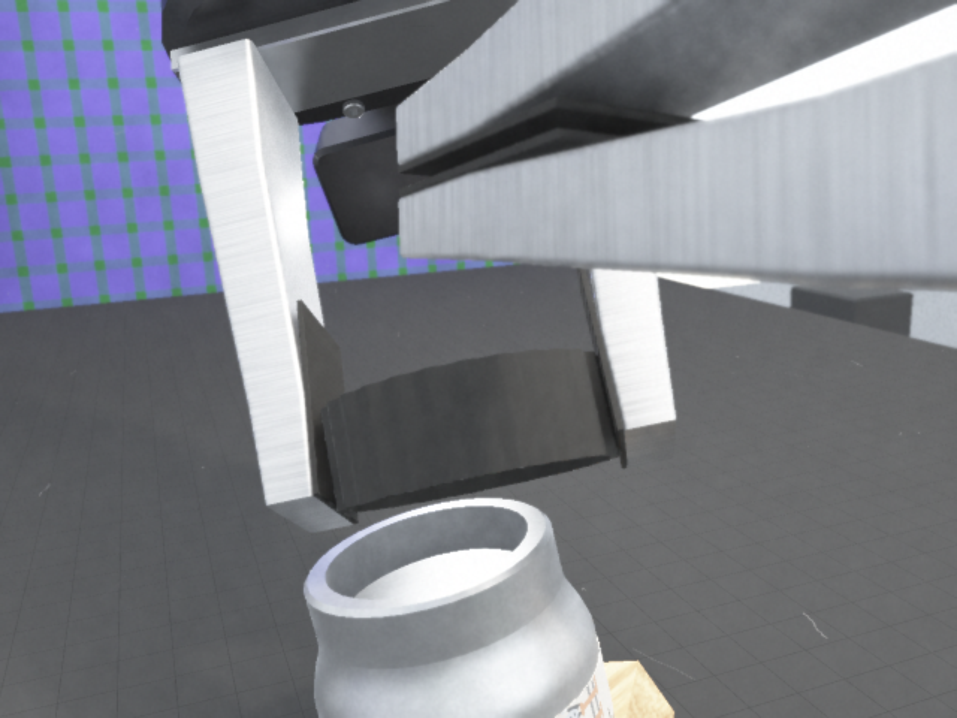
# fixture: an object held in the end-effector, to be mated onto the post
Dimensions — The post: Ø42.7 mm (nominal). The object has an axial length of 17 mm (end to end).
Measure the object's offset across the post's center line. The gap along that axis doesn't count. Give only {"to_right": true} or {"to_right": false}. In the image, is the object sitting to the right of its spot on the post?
{"to_right": true}
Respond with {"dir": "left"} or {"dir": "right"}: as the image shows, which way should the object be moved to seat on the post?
{"dir": "left"}
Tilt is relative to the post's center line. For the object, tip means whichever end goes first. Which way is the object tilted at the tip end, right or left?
Left
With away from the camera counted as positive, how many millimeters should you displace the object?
1.7 mm
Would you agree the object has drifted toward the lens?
Yes
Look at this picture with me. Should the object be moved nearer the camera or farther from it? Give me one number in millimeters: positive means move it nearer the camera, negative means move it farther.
-1.7 mm
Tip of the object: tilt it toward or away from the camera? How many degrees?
Away, 21°
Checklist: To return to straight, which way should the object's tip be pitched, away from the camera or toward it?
The tip should be pitched 21° away from the camera.
